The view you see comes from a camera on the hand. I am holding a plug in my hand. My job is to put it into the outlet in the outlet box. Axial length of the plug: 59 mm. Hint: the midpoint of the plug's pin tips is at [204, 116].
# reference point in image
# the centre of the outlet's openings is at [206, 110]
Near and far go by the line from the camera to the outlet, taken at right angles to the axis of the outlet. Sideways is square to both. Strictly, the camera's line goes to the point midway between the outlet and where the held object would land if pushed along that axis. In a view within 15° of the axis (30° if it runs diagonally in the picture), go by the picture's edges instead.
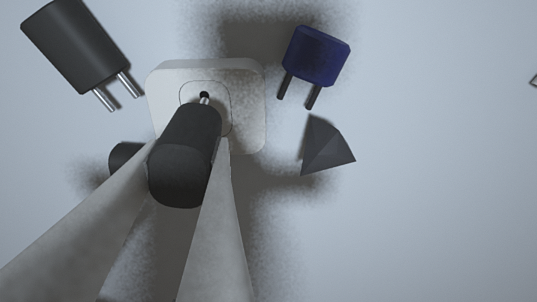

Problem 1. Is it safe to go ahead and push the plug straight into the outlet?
Not yet. Turn the plug 10° anticlockwise, as seen from its rear end. Then guide it straight in.
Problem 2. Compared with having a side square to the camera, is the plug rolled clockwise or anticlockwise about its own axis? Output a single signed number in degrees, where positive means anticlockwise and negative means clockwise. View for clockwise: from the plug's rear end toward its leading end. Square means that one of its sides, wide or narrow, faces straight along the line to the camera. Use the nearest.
17
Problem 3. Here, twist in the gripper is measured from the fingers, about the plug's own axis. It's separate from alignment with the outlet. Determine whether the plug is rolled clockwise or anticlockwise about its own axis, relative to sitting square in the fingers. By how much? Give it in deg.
clockwise, 10°
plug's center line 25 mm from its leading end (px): [195, 137]
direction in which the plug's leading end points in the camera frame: [0.00, -0.51, 0.86]
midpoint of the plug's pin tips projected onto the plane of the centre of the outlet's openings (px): [206, 110]
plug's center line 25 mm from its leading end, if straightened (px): [195, 137]
